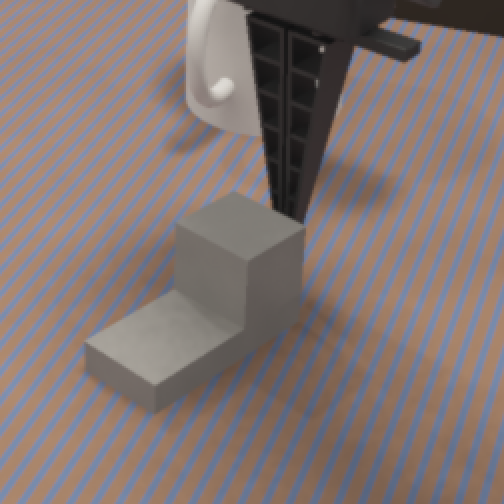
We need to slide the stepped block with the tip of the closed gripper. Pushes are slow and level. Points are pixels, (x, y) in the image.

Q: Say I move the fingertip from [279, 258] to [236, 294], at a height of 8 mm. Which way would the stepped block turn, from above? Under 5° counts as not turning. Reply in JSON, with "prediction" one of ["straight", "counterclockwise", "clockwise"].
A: {"prediction": "straight"}
